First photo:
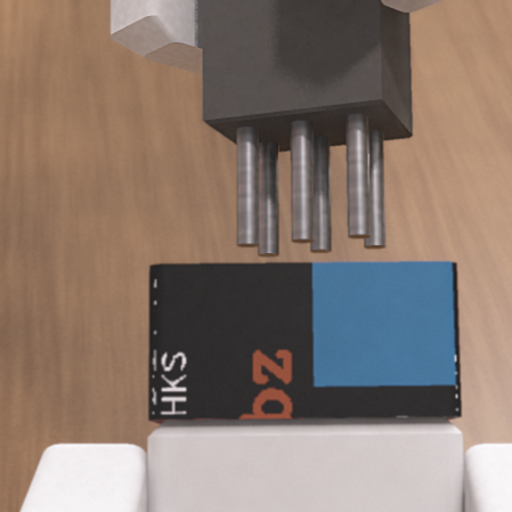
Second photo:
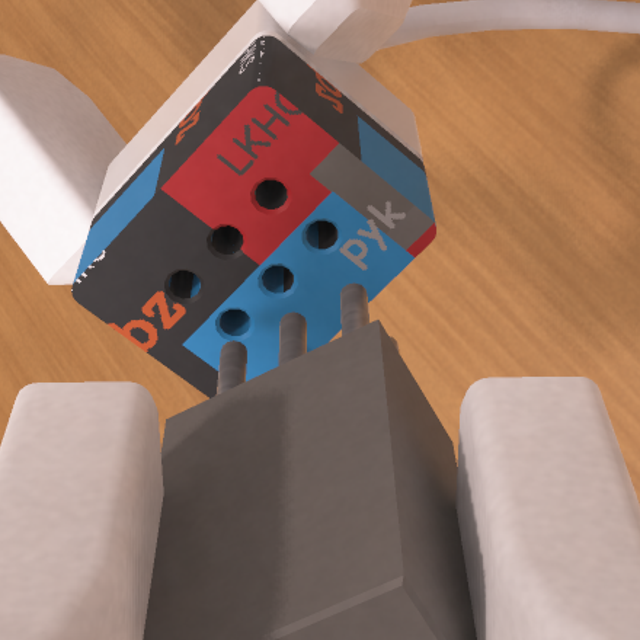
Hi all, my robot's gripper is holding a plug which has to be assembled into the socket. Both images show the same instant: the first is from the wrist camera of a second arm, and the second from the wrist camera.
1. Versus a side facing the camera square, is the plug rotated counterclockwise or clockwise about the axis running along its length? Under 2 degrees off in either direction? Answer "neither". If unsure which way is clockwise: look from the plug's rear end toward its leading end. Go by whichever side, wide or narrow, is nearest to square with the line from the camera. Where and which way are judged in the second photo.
Counterclockwise
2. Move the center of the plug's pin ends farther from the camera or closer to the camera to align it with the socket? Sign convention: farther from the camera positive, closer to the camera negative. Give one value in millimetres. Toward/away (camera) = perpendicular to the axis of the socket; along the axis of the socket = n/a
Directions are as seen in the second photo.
-5.1
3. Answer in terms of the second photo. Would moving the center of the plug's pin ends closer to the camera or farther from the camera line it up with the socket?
Closer
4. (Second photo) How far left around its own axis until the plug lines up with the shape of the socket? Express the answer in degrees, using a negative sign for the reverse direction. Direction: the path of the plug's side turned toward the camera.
19.9
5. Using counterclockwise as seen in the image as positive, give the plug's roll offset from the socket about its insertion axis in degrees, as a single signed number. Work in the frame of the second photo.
-19.9
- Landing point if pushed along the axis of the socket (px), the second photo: x=309, y=321
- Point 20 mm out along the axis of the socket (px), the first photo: x=299, y=48
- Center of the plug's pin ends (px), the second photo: x=309, y=349
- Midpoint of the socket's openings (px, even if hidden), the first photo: x=302, y=281
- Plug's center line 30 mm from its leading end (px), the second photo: x=312, y=623
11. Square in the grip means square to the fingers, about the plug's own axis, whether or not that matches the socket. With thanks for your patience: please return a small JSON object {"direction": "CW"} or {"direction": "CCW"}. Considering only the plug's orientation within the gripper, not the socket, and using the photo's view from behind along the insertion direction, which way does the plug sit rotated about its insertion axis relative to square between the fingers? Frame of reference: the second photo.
{"direction": "CCW"}
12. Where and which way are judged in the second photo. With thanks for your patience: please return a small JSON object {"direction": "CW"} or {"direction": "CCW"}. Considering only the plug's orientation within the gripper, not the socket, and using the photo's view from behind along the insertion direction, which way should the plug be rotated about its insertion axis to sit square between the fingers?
{"direction": "CW"}
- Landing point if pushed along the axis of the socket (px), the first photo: x=312, y=294
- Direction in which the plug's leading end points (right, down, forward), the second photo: [-0.02, -0.45, 0.89]
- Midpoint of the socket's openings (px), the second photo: x=252, y=261
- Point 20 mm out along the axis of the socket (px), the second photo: x=243, y=406
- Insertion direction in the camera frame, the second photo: [-0.02, -0.45, 0.89]
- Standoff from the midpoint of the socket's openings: 4.3 mm
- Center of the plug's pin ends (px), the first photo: x=312, y=246
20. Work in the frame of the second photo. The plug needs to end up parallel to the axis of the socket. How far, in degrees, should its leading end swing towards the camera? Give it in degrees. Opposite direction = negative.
0.0
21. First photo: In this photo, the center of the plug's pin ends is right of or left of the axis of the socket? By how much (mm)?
Right, 0.9 mm
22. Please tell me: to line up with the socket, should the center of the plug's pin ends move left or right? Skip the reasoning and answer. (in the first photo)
Left
